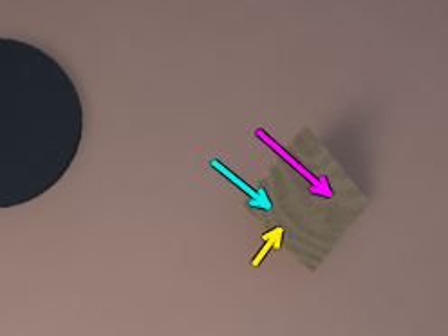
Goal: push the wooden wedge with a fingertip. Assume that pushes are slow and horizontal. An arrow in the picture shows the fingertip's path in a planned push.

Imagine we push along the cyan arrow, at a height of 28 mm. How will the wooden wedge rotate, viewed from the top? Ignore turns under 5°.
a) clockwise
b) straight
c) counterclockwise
c

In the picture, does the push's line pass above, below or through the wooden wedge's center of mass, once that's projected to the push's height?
Below it

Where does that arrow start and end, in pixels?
From (214, 162) to (267, 205)
